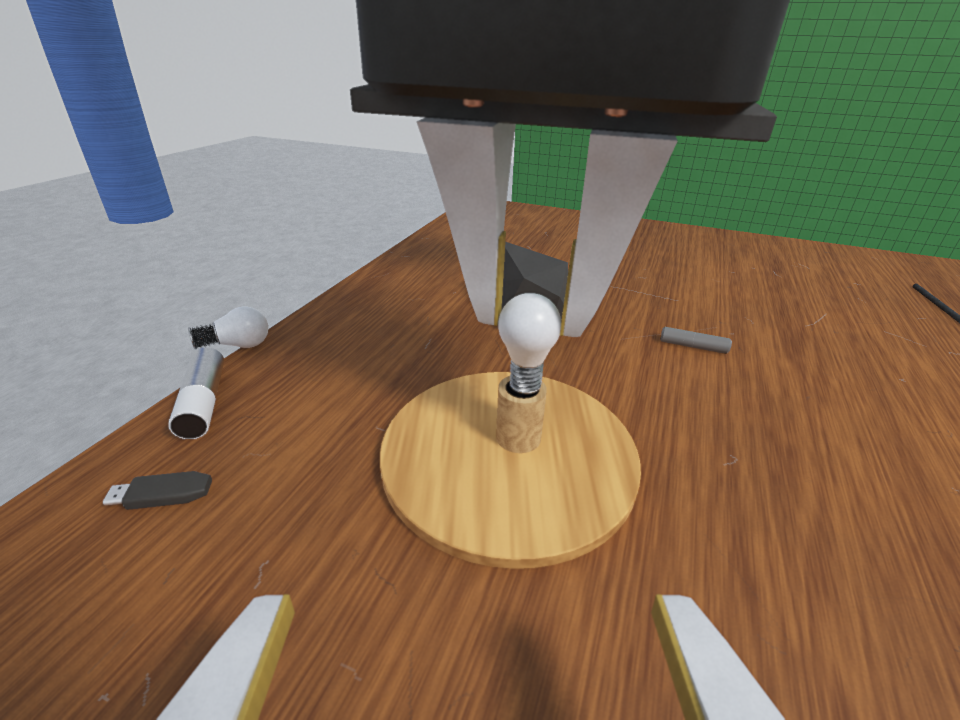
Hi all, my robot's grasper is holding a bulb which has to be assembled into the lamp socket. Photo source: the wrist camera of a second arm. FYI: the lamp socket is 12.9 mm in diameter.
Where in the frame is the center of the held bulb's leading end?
(525, 384)
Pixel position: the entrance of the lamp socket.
(522, 388)
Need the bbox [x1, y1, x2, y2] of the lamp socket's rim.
[505, 378, 539, 398]
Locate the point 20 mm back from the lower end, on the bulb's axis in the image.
(528, 338)
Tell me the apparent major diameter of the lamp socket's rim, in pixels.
34
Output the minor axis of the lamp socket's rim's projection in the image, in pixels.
21
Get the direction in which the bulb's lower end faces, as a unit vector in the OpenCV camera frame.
[-0.01, 0.84, 0.55]
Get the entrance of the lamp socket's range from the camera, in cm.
18.6 cm
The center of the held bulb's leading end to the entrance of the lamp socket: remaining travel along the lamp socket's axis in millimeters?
2 mm
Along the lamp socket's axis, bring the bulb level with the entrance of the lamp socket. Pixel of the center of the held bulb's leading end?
(525, 388)
